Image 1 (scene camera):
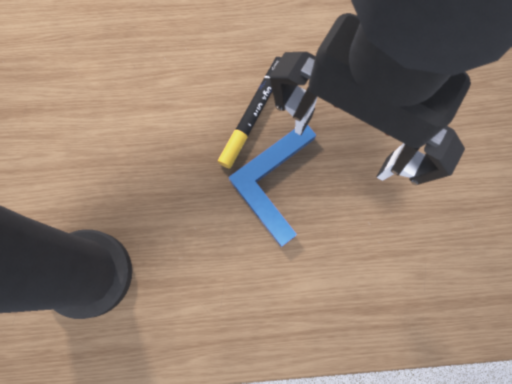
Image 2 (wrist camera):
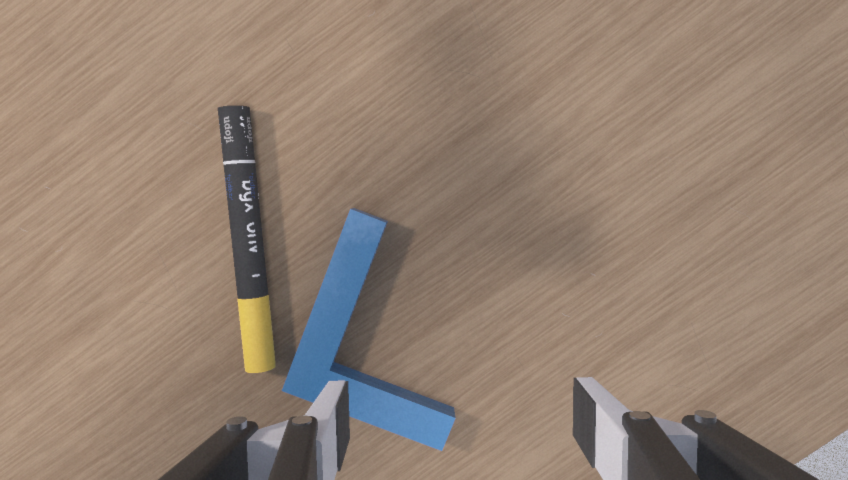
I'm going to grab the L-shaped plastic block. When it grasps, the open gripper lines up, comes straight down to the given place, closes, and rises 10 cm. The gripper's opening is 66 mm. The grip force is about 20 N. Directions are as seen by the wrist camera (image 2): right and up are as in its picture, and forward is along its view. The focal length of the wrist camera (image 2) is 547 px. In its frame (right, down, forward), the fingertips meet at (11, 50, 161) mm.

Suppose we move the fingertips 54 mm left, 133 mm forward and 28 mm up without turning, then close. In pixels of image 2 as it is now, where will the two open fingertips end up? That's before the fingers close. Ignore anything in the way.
(283, 280) and (405, 279)

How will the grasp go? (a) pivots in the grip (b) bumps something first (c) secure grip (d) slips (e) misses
c

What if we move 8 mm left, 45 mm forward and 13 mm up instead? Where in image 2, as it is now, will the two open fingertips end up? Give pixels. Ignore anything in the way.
(345, 336) and (519, 334)

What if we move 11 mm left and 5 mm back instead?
(308, 415) and (539, 412)

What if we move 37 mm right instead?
(475, 409) and (699, 406)

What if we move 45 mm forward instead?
(365, 372) and (540, 370)
